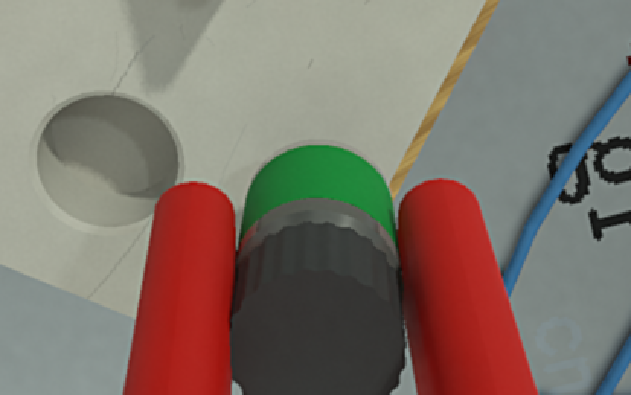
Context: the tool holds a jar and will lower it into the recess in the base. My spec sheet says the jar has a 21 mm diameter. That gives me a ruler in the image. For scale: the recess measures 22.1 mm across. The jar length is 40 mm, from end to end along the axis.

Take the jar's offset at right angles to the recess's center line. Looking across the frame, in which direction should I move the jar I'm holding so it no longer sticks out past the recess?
To the left.
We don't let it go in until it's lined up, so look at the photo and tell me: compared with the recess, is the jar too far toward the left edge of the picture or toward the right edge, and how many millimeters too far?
Toward the right edge, 32.1 mm
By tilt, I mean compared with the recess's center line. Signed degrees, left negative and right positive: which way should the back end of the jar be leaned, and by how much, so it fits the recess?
+3°
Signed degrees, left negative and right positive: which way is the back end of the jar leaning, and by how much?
-3°
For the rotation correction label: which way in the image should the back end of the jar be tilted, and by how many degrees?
Right, 3°
